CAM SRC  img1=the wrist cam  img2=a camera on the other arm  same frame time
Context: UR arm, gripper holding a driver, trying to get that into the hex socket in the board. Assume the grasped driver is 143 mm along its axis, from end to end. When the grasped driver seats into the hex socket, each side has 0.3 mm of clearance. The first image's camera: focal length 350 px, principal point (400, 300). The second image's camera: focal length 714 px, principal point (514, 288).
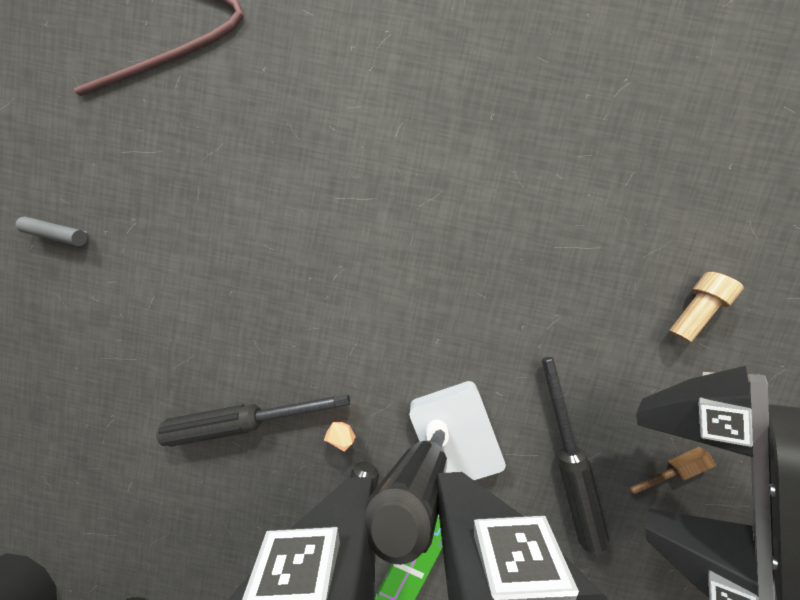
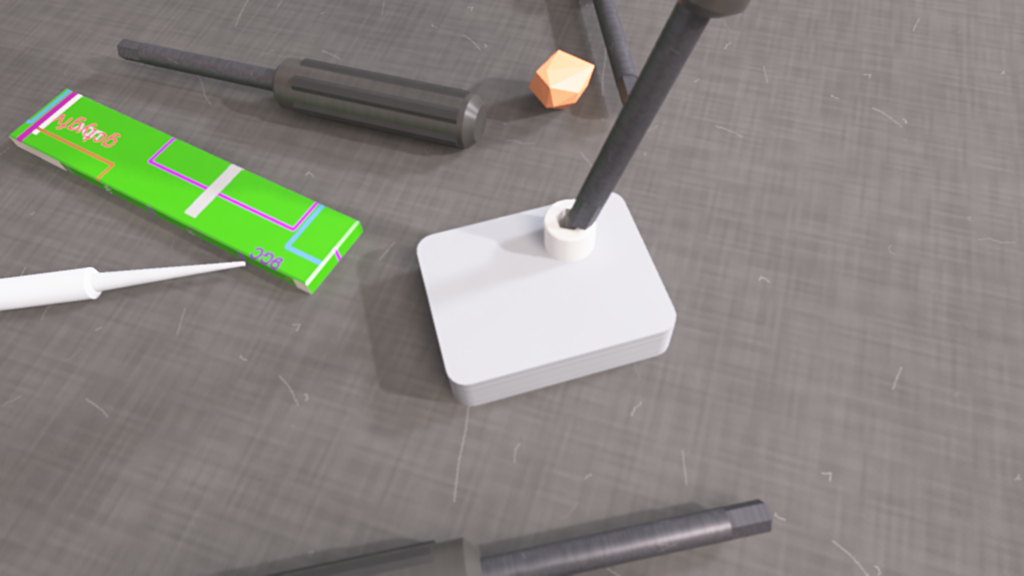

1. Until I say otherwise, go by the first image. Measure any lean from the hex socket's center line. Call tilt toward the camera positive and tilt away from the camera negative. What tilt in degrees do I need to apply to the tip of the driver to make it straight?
+20°
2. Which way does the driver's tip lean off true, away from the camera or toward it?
Away
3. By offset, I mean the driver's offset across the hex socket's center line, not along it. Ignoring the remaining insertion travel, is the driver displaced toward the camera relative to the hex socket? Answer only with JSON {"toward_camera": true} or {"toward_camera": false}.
{"toward_camera": true}
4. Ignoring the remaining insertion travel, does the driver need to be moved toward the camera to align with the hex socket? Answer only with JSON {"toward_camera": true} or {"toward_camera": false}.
{"toward_camera": false}
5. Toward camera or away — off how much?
2.6 mm toward the camera.
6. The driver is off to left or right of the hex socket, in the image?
Right
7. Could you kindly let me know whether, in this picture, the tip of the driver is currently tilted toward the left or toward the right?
The tip is tilted toward the right.
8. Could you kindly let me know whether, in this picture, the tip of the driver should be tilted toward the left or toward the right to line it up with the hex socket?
The tip should be tilted toward the left.
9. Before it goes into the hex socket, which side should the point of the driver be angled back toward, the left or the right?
It should be angled back toward the left.
